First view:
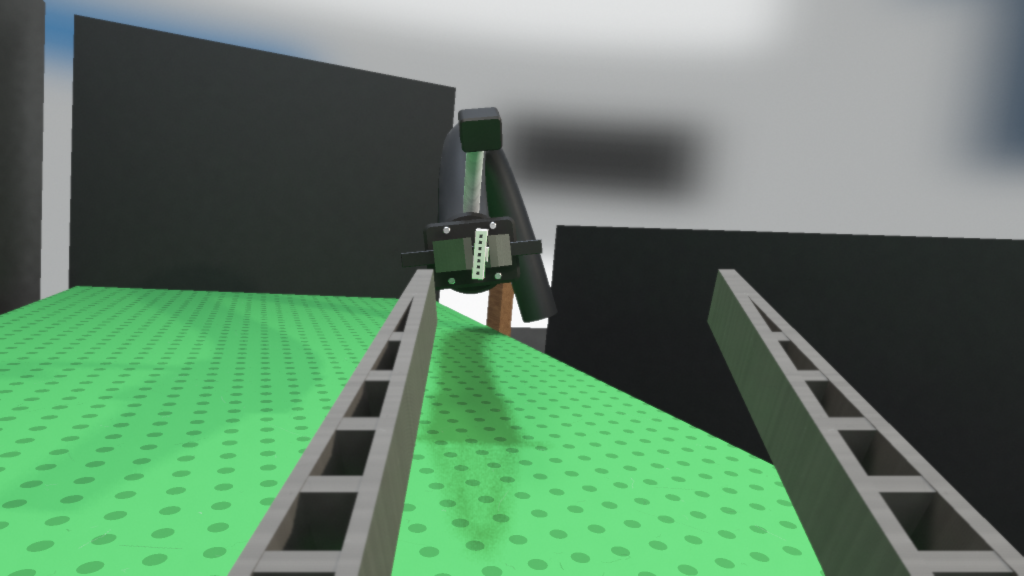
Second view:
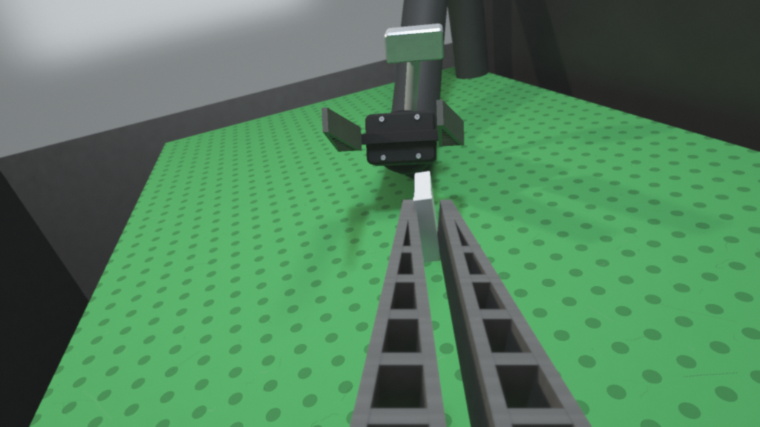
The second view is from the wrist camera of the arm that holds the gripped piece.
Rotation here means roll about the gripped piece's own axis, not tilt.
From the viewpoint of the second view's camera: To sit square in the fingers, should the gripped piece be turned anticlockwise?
no
